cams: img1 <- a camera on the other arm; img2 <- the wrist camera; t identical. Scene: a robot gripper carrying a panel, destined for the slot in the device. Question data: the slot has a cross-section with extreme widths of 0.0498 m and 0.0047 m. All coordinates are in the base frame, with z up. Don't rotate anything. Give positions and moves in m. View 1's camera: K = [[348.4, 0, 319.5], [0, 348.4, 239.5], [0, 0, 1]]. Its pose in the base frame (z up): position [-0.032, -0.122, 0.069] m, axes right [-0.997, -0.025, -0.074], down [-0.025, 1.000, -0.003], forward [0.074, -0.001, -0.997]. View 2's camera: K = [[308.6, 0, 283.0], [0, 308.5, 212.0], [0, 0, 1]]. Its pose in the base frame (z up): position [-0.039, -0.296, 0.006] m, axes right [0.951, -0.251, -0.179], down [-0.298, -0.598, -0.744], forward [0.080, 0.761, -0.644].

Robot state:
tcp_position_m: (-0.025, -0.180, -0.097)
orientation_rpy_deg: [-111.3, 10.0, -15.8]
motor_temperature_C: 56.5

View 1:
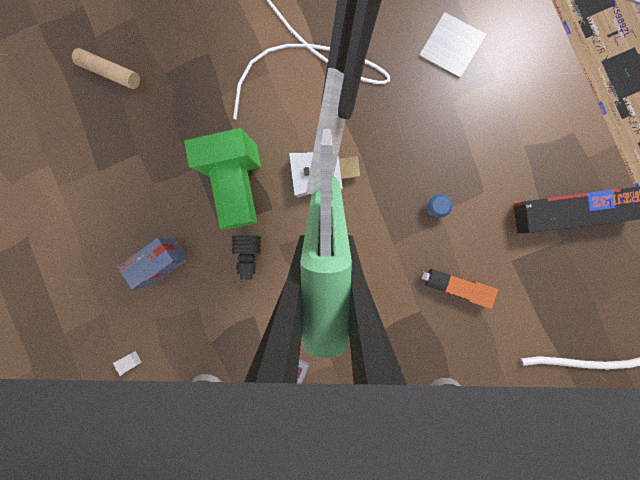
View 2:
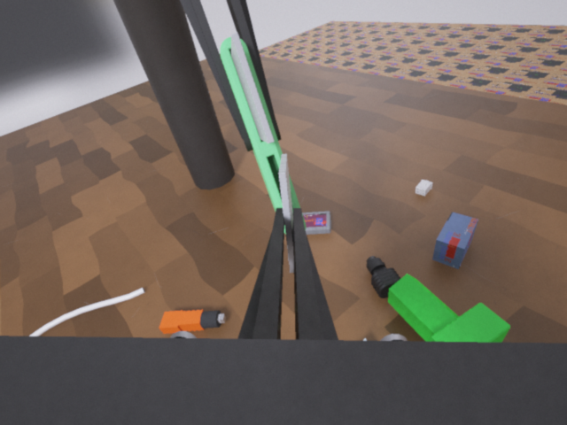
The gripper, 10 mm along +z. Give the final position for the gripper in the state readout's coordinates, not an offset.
(-0.025, -0.180, -0.087)
